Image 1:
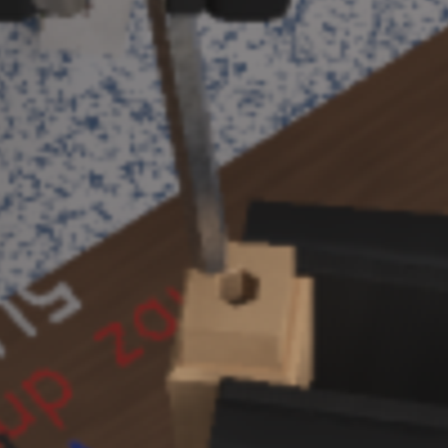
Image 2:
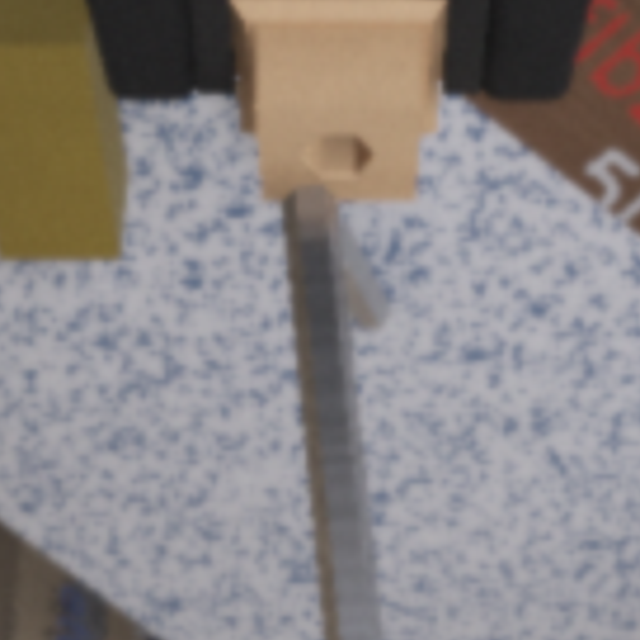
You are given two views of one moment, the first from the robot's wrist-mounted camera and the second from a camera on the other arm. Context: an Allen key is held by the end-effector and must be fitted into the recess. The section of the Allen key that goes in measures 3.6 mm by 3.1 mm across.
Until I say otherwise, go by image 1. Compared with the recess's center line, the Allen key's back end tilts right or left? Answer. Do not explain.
Left
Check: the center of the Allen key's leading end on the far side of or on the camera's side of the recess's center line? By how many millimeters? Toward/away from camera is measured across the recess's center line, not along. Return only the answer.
2 mm to the far side
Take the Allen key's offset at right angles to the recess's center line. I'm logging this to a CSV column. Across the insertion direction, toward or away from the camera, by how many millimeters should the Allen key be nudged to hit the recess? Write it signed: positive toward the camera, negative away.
2
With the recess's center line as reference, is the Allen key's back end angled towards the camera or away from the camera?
Towards
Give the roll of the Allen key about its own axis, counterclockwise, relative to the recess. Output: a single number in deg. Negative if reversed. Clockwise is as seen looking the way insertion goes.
-1.8
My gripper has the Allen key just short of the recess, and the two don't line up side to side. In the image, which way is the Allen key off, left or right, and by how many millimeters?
Left, 2 mm
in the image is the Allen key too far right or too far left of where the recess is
too far left
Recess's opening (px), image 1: [237, 287]
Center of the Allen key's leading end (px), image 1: [211, 261]
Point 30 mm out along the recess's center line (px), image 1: [224, 42]
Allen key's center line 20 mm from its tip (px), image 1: [189, 124]
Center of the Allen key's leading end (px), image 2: [308, 197]
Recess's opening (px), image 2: [338, 156]
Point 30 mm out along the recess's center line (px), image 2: [338, 615]
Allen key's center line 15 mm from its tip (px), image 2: [331, 417]
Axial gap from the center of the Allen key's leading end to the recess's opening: 1 mm
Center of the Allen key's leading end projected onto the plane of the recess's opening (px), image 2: [308, 183]
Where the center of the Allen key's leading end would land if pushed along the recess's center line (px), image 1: [211, 268]
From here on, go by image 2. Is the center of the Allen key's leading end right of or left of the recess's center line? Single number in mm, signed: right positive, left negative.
-2
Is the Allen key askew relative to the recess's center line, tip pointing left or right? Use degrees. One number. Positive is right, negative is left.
-5.5
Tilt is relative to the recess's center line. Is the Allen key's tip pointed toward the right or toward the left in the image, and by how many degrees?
Toward the left, 5.5°
